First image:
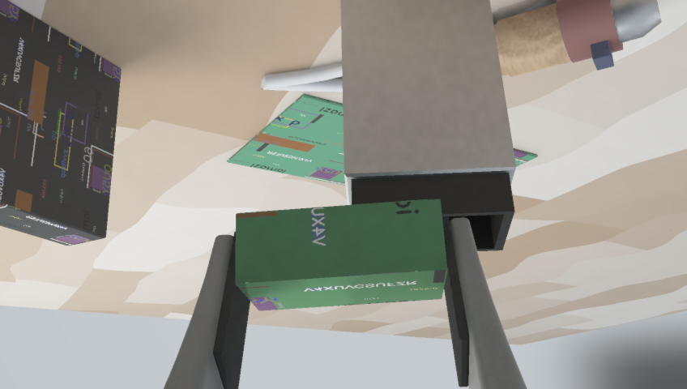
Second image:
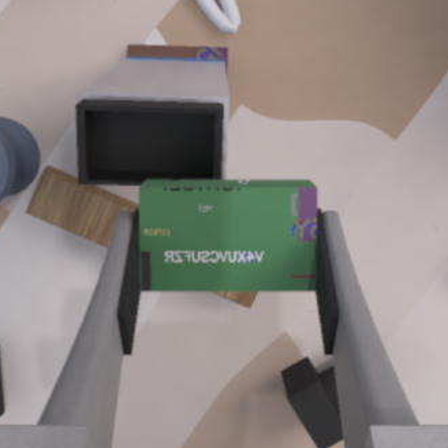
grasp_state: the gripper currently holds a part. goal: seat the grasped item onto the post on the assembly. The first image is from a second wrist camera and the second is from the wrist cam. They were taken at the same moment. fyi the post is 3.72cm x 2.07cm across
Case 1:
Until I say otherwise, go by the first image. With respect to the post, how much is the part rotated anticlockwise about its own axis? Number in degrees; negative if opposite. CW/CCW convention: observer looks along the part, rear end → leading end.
1.9
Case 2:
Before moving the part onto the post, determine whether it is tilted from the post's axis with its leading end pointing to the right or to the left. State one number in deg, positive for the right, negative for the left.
-1.1
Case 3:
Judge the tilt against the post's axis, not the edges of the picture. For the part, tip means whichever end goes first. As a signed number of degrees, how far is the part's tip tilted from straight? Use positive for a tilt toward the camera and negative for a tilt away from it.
+8.5°
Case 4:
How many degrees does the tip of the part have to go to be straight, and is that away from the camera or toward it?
8.5°, away from the camera
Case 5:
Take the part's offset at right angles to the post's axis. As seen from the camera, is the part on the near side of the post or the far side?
near
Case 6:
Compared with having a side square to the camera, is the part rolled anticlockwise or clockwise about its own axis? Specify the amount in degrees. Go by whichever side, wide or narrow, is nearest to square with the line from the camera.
anticlockwise, 3.8°
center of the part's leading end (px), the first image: [342, 225]
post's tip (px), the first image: [430, 234]
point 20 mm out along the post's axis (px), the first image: [437, 313]
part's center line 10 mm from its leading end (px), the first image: [344, 270]
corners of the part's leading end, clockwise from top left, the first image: [235, 212], [440, 197], [435, 236], [258, 248]
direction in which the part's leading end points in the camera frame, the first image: [-0.05, -0.93, 0.37]
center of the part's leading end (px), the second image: [228, 227]
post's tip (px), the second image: [149, 147]
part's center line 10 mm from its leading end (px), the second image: [228, 235]
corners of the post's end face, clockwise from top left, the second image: [75, 104], [223, 109], [221, 188], [78, 184]
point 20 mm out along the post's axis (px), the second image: [140, 167]
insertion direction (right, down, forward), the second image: [-0.02, -0.28, 0.96]
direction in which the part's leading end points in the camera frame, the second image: [0.00, -0.14, 0.99]
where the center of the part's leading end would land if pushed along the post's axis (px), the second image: [227, 218]
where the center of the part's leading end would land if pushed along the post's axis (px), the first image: [341, 200]
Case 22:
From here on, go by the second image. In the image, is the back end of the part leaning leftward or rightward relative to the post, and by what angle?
Leftward, 2.3°
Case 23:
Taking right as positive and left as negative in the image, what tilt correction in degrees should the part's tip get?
-2.3°
